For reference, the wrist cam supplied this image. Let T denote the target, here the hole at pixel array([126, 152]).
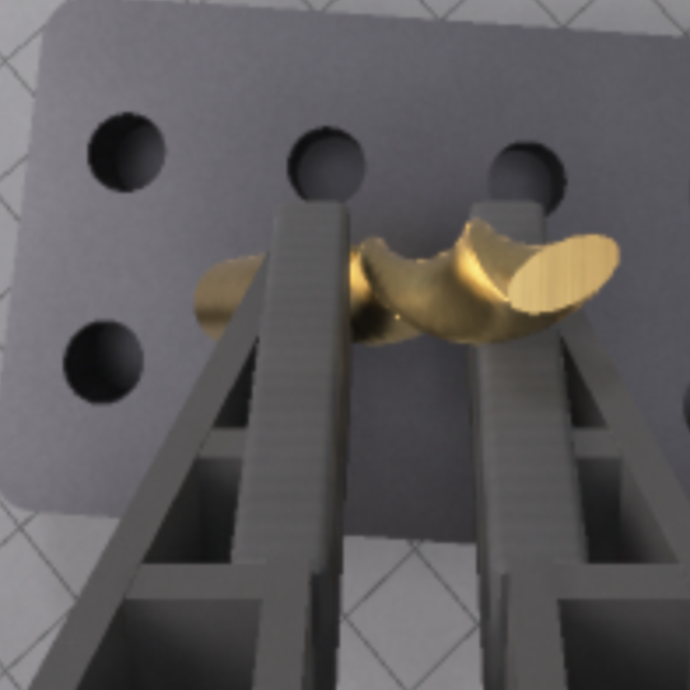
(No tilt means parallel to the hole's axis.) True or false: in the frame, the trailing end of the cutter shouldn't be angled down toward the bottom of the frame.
False

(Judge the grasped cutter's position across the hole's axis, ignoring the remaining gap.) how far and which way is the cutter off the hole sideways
12.1 mm right

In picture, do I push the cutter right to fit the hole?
No

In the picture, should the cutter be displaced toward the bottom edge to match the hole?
No

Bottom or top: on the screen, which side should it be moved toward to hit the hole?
top

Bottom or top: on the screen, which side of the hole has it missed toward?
bottom

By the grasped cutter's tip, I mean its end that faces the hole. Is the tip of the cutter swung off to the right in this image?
No.

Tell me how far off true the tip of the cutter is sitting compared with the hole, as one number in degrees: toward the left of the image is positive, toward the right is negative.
21.3°

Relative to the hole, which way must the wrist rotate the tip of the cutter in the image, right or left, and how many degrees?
Right, 21.3 degrees
